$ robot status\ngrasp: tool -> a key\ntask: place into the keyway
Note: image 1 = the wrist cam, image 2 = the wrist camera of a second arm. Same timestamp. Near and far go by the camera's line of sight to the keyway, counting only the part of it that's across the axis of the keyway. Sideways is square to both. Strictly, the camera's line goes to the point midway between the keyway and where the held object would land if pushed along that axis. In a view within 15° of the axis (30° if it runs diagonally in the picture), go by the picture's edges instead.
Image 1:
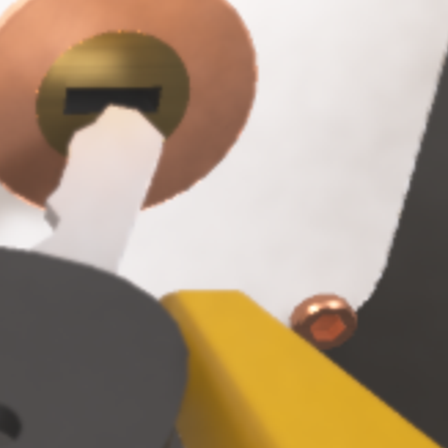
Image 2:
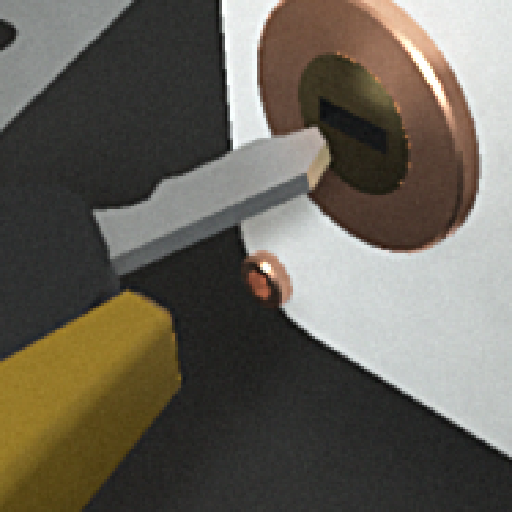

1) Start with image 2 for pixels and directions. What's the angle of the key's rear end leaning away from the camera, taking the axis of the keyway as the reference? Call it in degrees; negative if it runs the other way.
28
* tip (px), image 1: (122, 117)
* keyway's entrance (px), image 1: (112, 100)
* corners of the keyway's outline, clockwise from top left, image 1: (66, 87), (161, 86), (157, 112), (63, 114)
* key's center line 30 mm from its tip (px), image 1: (30, 343)
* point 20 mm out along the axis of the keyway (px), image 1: (173, 200)
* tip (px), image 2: (323, 142)
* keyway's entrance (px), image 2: (353, 125)
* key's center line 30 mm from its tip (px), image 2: (17, 277)
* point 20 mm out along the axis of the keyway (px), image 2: (190, 220)
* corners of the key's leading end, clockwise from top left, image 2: (316, 126), (325, 141), (331, 159), (321, 144)
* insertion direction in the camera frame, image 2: [0.70, -0.44, 0.56]
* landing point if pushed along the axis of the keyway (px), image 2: (352, 125)
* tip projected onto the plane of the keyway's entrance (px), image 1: (111, 100)
